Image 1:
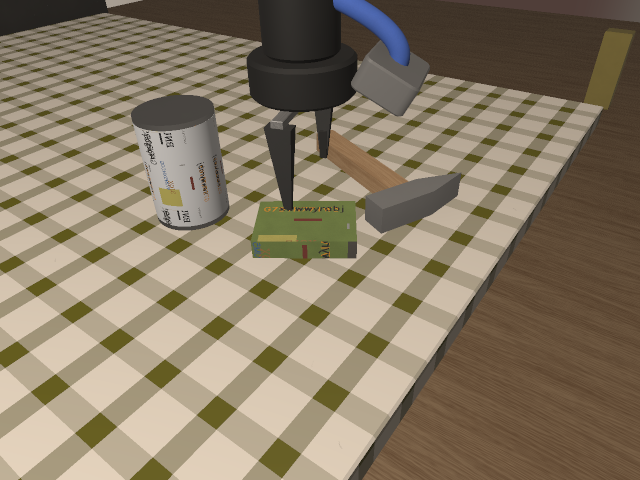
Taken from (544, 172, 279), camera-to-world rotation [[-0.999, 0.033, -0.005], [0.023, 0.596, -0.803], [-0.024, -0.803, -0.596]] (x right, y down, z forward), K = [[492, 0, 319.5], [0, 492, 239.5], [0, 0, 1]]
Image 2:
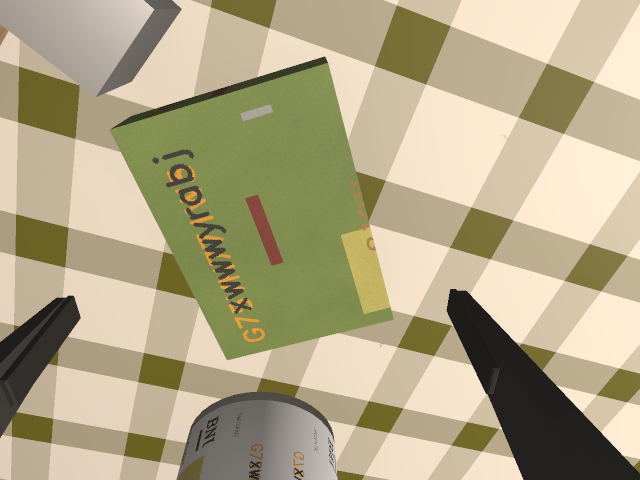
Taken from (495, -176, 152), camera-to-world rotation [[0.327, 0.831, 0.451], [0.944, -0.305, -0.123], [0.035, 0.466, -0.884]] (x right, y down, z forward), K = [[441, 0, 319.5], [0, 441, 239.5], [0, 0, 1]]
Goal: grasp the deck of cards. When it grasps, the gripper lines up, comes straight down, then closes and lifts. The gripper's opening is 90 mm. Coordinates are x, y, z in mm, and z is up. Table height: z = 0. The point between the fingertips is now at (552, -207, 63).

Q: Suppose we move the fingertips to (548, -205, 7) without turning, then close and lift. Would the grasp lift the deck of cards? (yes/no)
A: yes

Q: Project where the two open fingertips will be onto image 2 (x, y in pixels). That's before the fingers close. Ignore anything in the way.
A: (148, 200) and (404, 198)

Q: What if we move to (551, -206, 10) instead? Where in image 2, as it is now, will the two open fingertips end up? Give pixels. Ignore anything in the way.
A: (147, 212) and (405, 209)

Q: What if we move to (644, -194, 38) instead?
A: (275, 443) and (508, 436)
